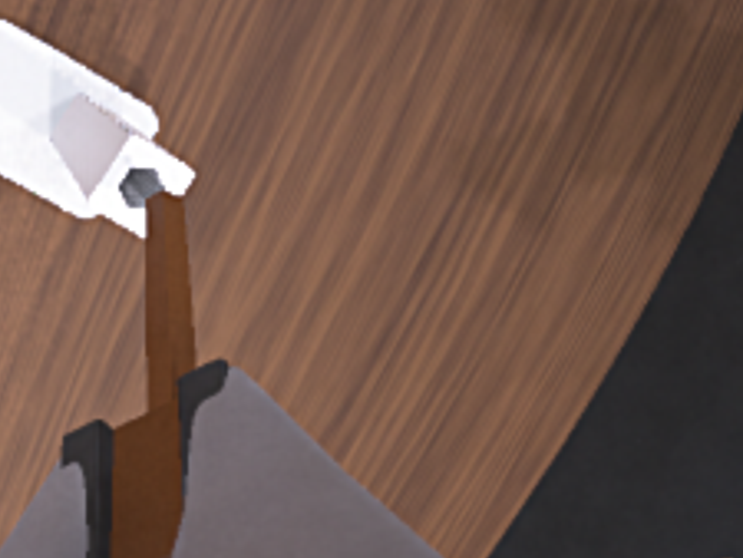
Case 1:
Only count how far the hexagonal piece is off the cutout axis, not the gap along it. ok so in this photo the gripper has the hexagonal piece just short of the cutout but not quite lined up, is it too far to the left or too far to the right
too far to the right
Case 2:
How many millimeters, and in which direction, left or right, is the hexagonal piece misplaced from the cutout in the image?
2.9 mm, right
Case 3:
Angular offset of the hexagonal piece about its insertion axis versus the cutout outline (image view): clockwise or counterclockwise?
clockwise
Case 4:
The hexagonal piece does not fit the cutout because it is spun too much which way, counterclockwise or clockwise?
clockwise
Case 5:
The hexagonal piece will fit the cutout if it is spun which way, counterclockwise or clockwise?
counterclockwise
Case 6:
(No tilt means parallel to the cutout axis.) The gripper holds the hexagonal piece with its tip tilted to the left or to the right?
The tip is tilted to the right.
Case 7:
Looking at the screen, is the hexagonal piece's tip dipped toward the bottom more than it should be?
No
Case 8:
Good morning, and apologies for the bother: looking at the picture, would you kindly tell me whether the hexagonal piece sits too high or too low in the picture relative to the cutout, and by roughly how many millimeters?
Too low, by 2.2 mm
